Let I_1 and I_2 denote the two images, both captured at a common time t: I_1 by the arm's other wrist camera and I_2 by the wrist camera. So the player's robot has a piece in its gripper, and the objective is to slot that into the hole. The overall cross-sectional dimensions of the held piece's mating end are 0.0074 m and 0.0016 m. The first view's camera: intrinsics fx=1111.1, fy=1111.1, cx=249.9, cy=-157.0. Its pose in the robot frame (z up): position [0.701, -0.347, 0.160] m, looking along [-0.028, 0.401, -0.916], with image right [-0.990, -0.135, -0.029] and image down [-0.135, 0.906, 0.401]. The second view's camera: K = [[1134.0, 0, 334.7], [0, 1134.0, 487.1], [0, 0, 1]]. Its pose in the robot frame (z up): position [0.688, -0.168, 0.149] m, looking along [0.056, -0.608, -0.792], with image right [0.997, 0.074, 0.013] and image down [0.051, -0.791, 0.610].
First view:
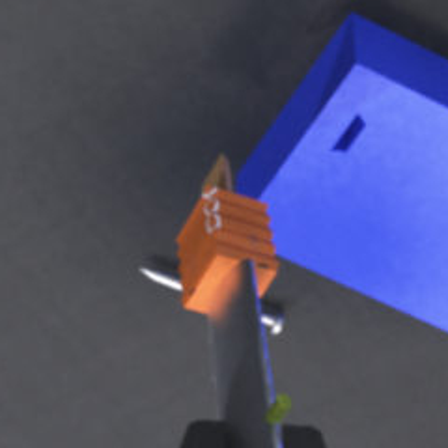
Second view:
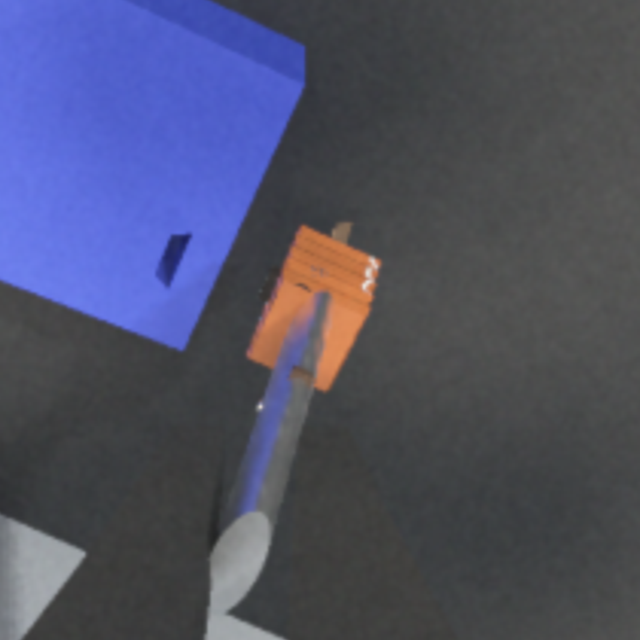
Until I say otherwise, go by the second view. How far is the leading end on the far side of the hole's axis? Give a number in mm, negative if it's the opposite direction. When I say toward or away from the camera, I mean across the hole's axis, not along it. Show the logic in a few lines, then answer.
The second view: leading end at [334, 244], hole at [171, 258]
The first view: leading end at [215, 171], hole at [350, 135]
Let g be the gap along the axis, d the offset away from the second view's camera, and s the offset to the right in the second view
s ≈ 20.2 mm
In the second view it looks -6.6 mm out along the axis: 0.46 g + 0.88 d - 0.13 s = -6.6
In the first view it looks 4.1 mm out along the axis: 0.62 g - 0.75 d - 0.23 s = 4.1
Solving: g = 5.3 mm, d = -7.3 mm
=> -7.3
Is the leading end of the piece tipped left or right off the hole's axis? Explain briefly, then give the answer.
Leading end at [334, 244]
50 mm back along its center line: [260, 481]
If it were straight, that would be at [342, 494]
The difference has a component of 82.5 px left
At about 11.35 px/mm, that's 82.5 / 11.35 = 7.3 mm
Its rear end leans asin(7.3 / 50) = 8° that way, so its leading end points right
=> right
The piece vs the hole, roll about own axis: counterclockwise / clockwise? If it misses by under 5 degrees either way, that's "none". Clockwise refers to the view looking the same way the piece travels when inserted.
none
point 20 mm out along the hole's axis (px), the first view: [357, 224]
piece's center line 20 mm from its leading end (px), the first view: [228, 268]
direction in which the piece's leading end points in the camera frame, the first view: [-0.11, -0.43, 0.90]
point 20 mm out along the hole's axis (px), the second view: [153, 336]
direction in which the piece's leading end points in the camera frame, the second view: [0.13, -0.59, 0.80]
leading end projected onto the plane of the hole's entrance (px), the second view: [334, 225]
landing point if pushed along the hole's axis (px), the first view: [217, 148]
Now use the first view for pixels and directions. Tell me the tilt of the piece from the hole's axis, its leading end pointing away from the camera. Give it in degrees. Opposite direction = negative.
-2
